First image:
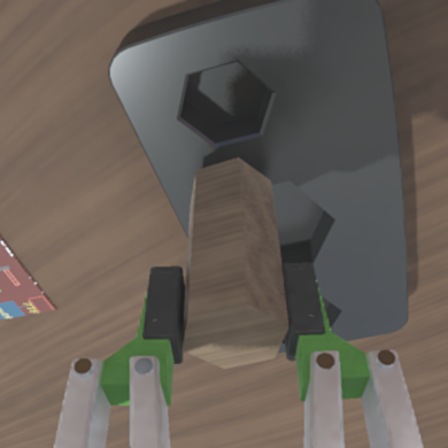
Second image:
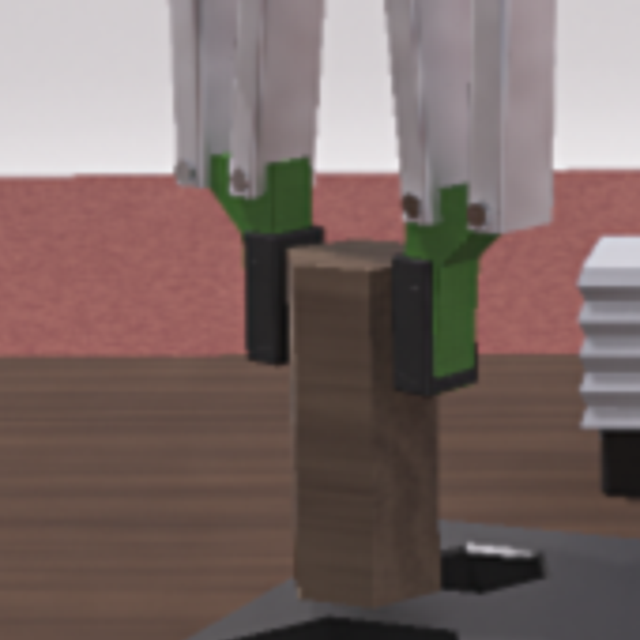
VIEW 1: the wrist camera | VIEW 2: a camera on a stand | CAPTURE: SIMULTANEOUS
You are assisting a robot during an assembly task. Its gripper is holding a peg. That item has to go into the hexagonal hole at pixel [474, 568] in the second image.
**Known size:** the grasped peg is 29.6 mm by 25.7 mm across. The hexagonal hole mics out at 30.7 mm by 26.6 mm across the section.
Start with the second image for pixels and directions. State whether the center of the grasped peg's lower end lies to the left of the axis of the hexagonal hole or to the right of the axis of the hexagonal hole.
left
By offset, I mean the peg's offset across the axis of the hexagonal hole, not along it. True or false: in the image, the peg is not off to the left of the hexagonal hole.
False
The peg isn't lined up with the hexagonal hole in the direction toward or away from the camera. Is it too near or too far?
Too near
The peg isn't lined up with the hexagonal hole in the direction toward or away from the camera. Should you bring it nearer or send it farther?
Farther
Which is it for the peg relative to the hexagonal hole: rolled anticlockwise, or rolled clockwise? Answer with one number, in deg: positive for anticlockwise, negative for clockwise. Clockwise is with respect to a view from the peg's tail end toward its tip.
+2.5
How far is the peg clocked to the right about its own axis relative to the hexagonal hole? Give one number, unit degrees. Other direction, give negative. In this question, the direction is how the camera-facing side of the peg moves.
+2.5
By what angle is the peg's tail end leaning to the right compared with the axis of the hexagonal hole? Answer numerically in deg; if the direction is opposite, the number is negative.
+1.2
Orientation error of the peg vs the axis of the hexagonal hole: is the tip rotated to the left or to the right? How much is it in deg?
1.2° left
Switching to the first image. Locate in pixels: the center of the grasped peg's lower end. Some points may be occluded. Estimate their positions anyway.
(230, 192)
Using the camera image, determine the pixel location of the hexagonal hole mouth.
(225, 105)
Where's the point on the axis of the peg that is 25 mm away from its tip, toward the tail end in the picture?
(231, 242)
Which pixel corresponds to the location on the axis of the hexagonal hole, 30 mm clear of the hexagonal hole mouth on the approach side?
(223, 158)
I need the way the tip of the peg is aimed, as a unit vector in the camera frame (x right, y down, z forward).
[-0.03, -0.75, 0.66]
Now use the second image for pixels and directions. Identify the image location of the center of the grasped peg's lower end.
(365, 582)
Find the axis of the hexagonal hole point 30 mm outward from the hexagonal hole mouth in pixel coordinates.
(469, 416)
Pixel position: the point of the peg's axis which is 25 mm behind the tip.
(364, 450)
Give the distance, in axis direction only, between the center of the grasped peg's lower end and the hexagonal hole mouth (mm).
5.3
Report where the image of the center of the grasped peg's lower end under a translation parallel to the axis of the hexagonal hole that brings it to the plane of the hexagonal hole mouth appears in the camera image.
(366, 611)
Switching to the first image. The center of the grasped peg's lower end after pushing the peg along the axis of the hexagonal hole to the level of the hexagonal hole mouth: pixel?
(230, 183)
